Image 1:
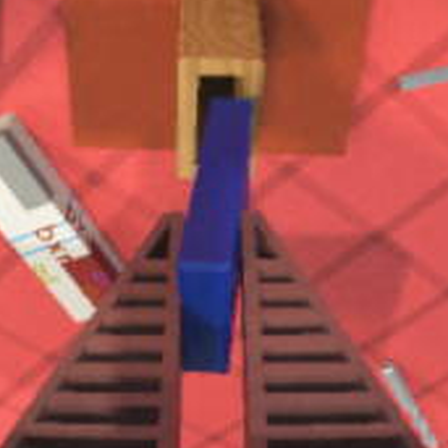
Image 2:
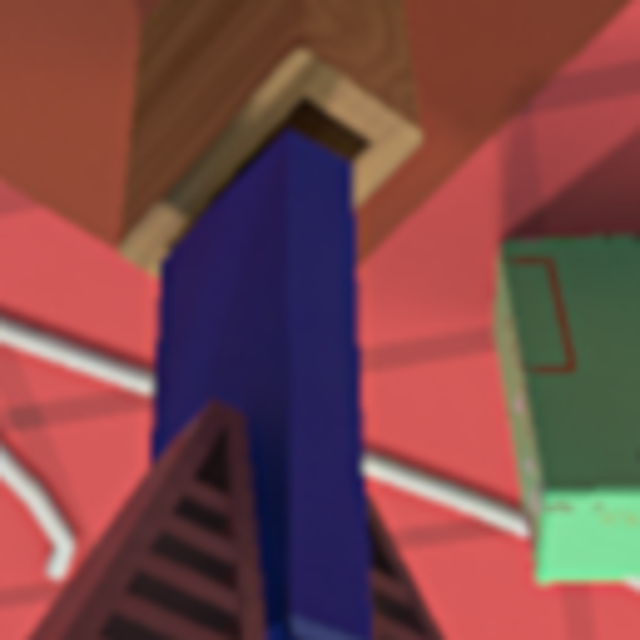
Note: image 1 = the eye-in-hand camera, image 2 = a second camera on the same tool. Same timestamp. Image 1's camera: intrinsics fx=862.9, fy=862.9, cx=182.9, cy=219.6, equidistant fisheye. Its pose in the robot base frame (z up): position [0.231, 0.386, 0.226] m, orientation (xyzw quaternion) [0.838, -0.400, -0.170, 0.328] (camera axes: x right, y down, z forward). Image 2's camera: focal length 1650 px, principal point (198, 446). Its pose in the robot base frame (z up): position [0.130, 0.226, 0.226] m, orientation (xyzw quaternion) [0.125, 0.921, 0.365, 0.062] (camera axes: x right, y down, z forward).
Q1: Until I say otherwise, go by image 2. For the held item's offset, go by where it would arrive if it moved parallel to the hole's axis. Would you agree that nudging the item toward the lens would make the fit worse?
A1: Yes
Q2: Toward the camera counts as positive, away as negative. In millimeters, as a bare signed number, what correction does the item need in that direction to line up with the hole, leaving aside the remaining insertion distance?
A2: -2.7
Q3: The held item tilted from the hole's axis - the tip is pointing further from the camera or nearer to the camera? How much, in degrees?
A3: 10 degrees nearer
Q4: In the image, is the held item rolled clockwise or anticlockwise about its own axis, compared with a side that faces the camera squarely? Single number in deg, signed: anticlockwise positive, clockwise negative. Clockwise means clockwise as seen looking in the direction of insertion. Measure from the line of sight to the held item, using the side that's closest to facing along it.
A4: -35
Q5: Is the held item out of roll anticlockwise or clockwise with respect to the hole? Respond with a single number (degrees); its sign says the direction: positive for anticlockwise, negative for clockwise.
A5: 3
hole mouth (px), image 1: (218, 122)
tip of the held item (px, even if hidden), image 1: (231, 145)
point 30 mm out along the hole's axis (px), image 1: (219, 226)
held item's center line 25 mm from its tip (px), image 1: (220, 217)
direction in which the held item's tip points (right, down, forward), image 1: [0.12, -0.56, 0.82]
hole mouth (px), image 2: (266, 196)
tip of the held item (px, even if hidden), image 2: (253, 207)
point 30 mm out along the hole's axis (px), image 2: (268, 395)
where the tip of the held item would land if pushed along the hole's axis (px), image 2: (253, 173)
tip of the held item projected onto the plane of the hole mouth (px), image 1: (231, 128)
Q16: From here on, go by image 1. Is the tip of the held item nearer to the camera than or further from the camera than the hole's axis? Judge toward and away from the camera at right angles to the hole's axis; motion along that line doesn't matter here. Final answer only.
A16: further
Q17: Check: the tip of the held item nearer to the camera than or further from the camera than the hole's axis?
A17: further
